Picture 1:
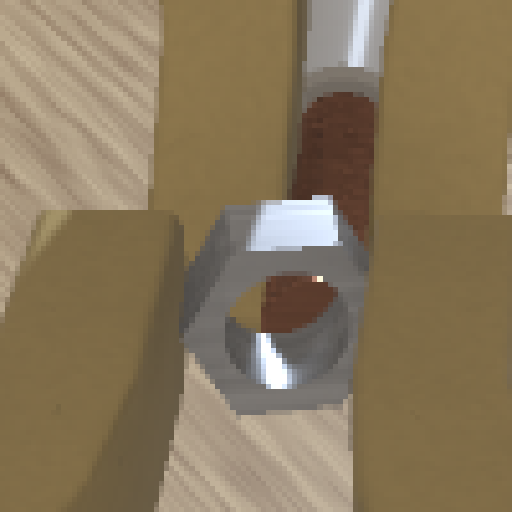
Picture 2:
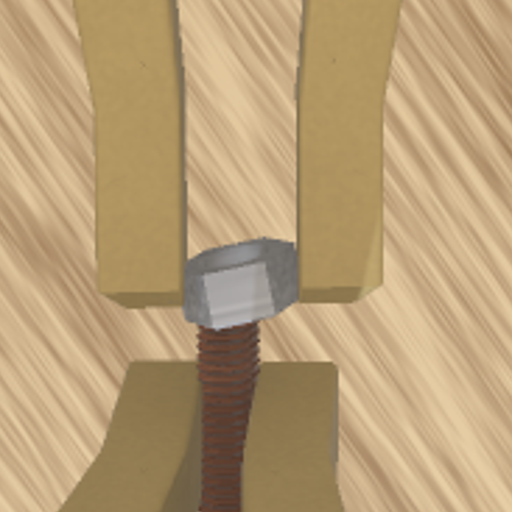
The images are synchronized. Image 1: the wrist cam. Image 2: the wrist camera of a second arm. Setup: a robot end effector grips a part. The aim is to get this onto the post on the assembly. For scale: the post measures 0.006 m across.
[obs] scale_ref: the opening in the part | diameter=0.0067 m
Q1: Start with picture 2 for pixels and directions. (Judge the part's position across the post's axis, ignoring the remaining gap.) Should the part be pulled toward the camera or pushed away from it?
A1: pushed
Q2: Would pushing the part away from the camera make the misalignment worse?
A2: No
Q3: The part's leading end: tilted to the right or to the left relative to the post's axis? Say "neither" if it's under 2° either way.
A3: Right
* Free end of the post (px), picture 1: (313, 329)
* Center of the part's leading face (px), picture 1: (278, 278)
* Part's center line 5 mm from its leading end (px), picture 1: (287, 329)
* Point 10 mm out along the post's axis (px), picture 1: (296, 431)
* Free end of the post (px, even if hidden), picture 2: (228, 314)
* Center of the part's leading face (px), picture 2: (245, 309)
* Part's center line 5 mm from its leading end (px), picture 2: (234, 256)
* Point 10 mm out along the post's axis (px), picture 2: (227, 208)
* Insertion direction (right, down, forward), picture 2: [0.00, 1.00, 0.04]
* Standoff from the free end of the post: 1.6 mm
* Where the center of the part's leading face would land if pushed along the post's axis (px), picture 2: (245, 327)
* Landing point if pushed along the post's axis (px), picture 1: (281, 263)
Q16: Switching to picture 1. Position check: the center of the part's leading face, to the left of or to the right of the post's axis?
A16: Left
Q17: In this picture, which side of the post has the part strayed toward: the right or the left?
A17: It has strayed toward the left.
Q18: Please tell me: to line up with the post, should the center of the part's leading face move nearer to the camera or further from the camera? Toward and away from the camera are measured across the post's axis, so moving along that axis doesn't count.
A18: Further
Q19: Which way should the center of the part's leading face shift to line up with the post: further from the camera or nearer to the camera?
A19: Further
